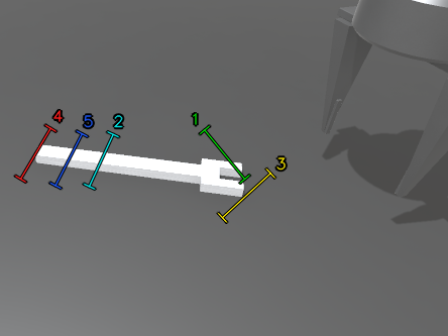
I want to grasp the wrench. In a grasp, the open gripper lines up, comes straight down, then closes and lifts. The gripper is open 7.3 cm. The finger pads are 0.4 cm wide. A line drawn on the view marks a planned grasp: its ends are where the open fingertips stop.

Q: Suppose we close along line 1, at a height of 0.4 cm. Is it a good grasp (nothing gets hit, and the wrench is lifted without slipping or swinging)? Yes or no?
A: No
